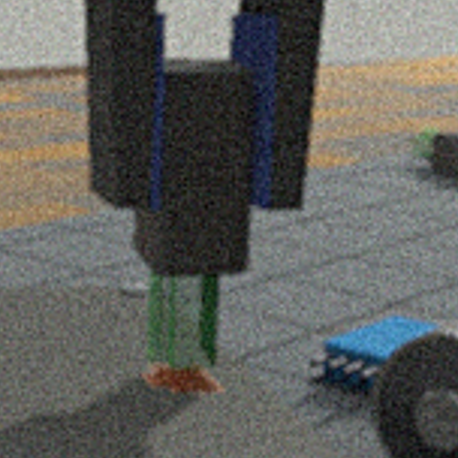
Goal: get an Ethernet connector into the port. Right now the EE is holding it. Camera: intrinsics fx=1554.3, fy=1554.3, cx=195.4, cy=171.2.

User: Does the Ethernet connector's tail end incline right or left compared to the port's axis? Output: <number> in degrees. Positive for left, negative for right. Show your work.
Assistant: Lower end at [185, 359]
30 mm back along its center line: [193, 162]
If it were straight, that would be at [198, 162]
The difference has a component of 5.1 px left
At about 6.81 px/mm, that's 5.1 / 6.81 = 0.7 mm
Its tail end leans asin(0.7 / 30) = 1° that way, so its lower end points right
Final answer: 1
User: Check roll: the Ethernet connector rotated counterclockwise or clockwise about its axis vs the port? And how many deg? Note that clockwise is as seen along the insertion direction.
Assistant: Clockwise, 4°
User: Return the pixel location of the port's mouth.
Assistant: [186, 379]
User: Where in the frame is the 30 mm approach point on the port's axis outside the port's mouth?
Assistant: [199, 183]
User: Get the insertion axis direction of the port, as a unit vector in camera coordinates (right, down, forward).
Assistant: [-0.06, 0.98, 0.17]
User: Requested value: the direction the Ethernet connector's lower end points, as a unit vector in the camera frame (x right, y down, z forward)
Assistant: [-0.04, 0.98, 0.18]
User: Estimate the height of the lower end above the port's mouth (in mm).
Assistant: 2.8 mm
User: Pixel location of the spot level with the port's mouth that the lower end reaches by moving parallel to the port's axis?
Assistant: [184, 377]
